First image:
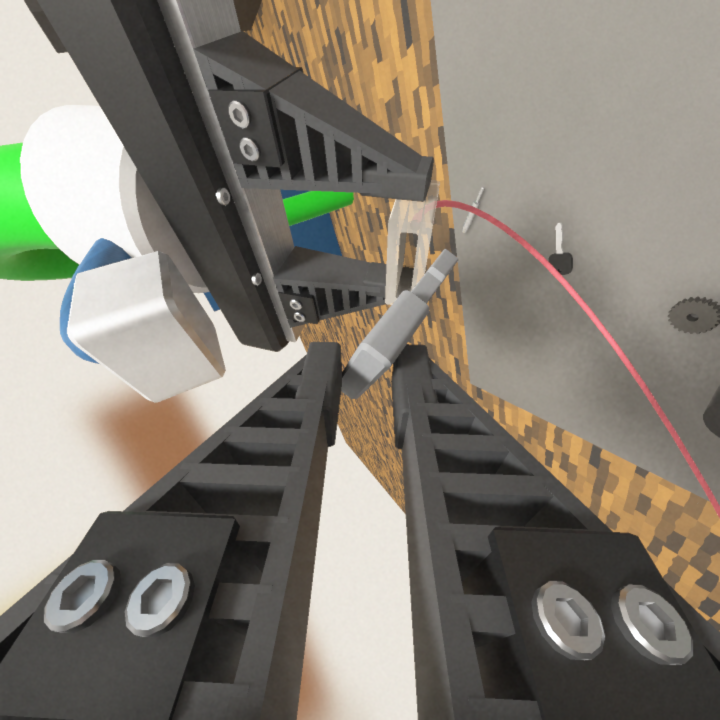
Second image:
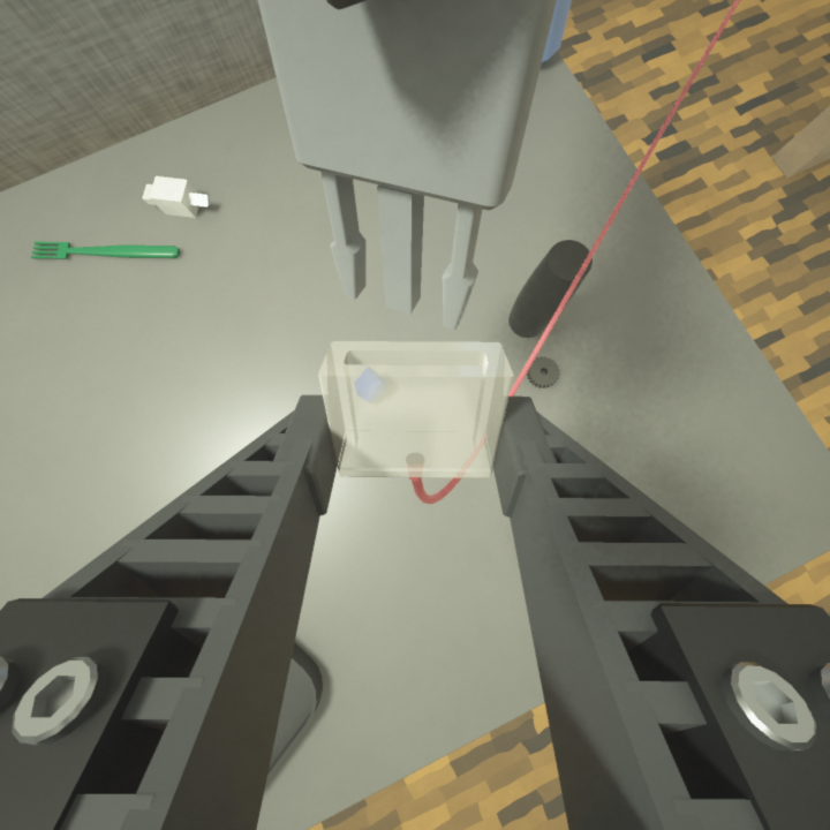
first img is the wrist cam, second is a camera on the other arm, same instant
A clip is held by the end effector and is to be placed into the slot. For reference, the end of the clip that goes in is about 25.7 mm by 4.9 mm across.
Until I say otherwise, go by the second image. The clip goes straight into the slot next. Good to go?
No. Swing the clip's rear end 20° away from the viewer, pivoting on its leading end. Twist it 22° anticlockwise, as seen from its rear end. Shift the clip 2 mm to the right and 9 mm toward the viewer. Then guide it straight in.
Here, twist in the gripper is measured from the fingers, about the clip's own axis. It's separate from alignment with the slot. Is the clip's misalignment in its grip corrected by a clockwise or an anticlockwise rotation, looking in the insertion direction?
Anticlockwise
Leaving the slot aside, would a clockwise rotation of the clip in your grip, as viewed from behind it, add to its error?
Yes
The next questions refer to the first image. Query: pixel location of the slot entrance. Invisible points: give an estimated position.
(405, 269)
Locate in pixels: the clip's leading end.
(431, 279)
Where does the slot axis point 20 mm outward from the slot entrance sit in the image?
(395, 311)
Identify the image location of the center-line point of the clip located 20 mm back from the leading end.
(400, 320)
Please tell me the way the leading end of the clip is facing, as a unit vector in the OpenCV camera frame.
[0.55, -0.70, 0.45]
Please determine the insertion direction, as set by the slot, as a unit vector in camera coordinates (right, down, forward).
[0.23, -0.80, 0.56]
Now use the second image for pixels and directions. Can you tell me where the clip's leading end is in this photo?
(403, 304)
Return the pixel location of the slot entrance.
(415, 357)
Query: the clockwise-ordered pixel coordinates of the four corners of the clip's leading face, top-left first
(355, 281), (464, 313), (455, 330), (344, 296)
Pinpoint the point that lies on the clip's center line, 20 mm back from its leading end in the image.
(401, 193)
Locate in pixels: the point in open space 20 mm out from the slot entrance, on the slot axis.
(416, 238)
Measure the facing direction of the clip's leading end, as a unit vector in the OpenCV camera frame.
[-0.02, 0.51, 0.86]
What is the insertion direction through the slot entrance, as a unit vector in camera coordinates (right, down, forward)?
[0.00, 0.78, 0.63]
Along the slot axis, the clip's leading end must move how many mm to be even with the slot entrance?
7 mm
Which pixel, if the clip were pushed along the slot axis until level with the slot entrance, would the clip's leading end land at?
(403, 336)
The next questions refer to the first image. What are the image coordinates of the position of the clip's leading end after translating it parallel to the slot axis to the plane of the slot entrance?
(433, 266)
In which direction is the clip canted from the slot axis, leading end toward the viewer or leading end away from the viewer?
toward
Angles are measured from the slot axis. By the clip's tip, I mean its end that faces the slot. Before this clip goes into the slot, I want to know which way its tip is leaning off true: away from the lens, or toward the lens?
Toward the lens
